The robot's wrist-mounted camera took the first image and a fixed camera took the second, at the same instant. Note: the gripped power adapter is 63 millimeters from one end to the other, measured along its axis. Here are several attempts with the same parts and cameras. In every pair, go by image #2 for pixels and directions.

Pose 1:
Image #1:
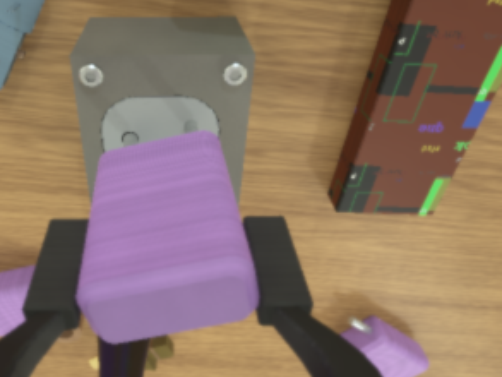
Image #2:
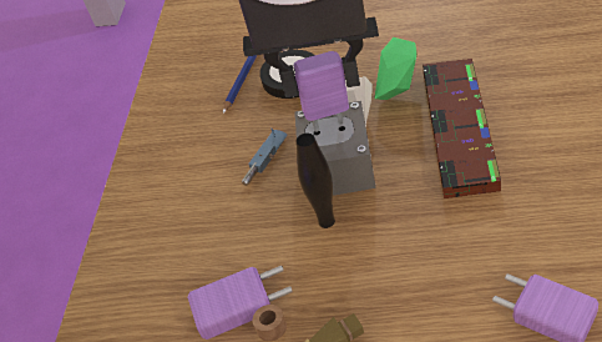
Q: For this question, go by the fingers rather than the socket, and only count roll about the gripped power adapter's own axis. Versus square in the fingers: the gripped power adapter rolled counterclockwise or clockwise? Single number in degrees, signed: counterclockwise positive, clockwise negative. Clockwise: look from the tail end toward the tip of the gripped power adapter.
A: 12.5
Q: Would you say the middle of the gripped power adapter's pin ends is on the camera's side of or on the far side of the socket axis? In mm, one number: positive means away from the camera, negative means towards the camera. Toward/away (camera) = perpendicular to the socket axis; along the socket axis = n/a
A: 3.3
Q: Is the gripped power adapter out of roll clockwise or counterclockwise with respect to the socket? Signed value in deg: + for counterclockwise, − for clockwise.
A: 12.5
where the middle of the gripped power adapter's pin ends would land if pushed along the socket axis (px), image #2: [329, 127]
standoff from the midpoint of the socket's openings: 1.4 mm

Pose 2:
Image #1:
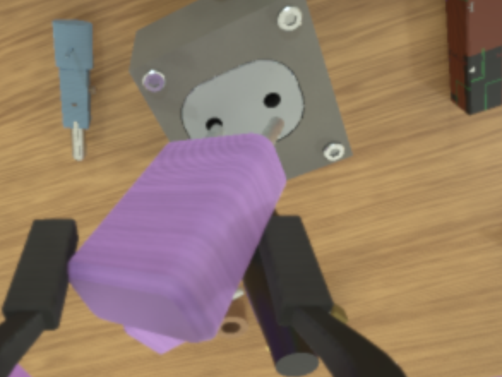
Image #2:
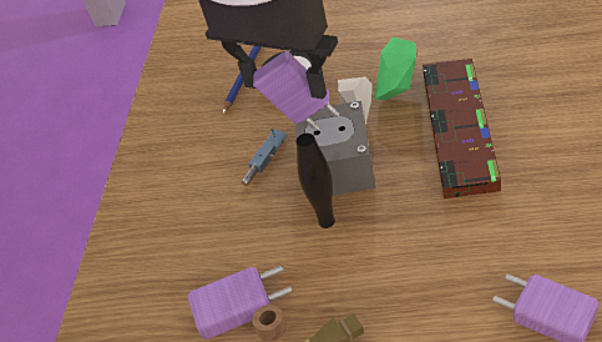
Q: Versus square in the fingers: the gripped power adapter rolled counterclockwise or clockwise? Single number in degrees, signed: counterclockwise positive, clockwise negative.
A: 28.2
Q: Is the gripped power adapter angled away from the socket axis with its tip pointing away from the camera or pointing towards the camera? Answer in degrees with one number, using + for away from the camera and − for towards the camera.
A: -8.9
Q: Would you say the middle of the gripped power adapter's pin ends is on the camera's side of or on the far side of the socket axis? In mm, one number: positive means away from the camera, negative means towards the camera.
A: 0.2
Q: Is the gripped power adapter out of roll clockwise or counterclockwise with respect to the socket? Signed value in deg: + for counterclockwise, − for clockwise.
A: 0.1
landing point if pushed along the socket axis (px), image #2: [329, 130]
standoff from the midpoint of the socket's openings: 8.5 mm

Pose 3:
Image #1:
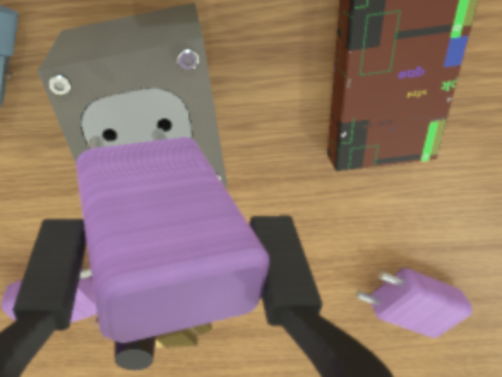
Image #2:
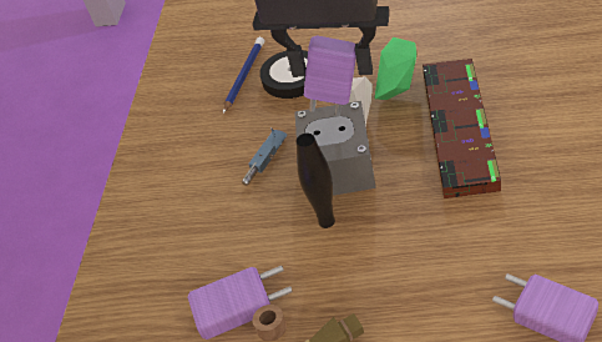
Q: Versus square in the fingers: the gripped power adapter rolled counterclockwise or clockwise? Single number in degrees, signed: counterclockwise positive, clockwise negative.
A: -1.2
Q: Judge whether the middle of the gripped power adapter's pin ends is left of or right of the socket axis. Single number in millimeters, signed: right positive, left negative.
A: -0.4
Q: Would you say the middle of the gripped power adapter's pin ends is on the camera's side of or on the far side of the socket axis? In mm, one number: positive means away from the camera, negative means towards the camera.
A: 5.9
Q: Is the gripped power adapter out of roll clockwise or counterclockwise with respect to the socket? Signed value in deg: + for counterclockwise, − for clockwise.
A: -12.9
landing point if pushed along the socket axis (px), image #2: [327, 125]
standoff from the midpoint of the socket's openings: 13.2 mm

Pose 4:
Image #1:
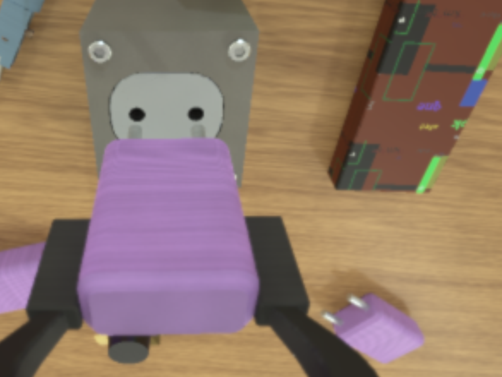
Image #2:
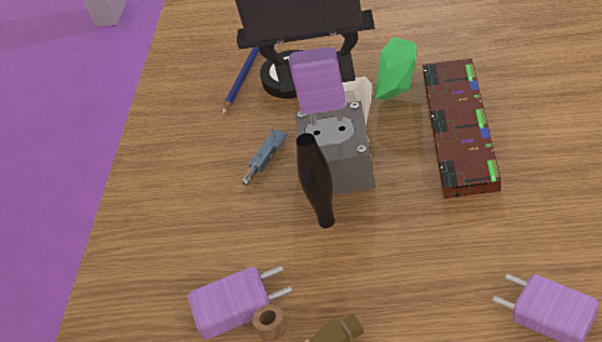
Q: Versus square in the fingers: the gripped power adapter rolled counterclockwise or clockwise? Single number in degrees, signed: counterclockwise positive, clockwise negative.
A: 0.0
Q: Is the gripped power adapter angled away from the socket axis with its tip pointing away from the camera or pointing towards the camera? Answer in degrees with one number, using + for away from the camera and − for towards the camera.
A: 0.0
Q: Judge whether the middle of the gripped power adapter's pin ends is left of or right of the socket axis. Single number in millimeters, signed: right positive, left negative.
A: 0.0
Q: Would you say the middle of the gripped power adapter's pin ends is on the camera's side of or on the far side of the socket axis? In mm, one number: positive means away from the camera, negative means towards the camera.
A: 0.0
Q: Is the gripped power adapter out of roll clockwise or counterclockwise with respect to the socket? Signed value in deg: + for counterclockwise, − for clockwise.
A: 0.0
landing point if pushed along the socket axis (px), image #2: [329, 130]
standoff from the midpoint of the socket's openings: 9.2 mm

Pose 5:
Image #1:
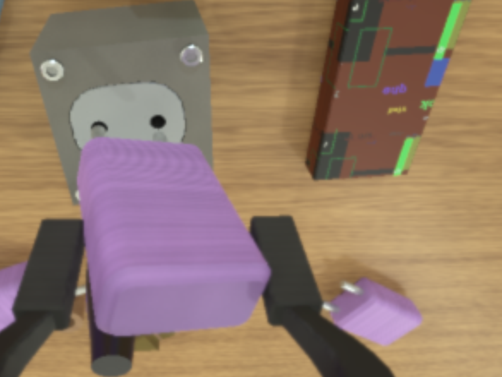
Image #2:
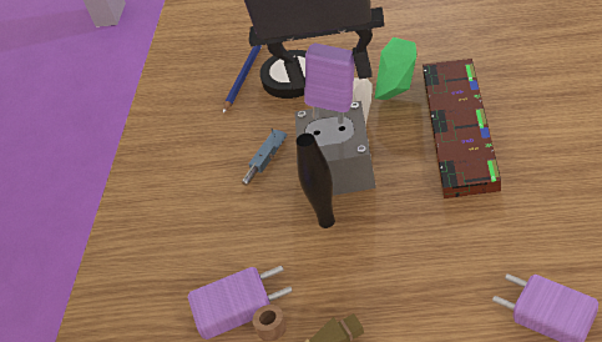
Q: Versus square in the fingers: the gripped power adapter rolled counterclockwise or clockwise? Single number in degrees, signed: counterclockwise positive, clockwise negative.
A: -14.8
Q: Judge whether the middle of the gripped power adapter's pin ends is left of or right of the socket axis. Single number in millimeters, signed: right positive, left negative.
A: 0.6
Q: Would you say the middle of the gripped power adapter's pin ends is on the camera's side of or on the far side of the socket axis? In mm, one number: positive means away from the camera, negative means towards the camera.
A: 2.2
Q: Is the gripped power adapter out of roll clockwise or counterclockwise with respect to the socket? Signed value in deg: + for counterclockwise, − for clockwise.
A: -19.5
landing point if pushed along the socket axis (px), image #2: [329, 128]
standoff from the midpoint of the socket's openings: 8.9 mm
